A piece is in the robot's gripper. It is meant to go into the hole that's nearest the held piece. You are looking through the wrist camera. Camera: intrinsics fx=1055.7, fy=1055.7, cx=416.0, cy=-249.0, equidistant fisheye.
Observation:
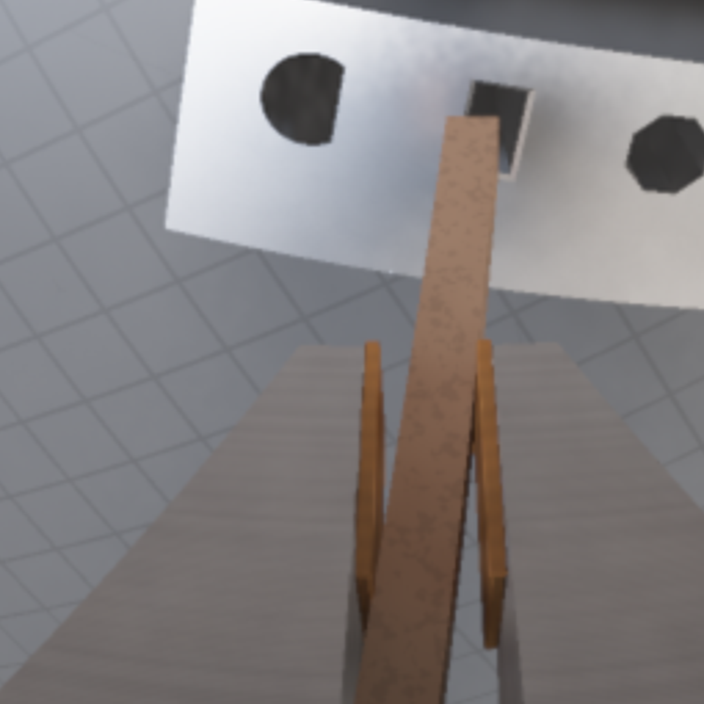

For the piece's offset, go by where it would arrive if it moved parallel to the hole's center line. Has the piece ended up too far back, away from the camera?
No
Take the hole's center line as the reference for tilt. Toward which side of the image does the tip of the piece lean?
Right
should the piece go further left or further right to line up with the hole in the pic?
further right
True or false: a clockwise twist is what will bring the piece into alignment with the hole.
True
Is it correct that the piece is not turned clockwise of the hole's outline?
Yes
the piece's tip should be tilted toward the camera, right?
no
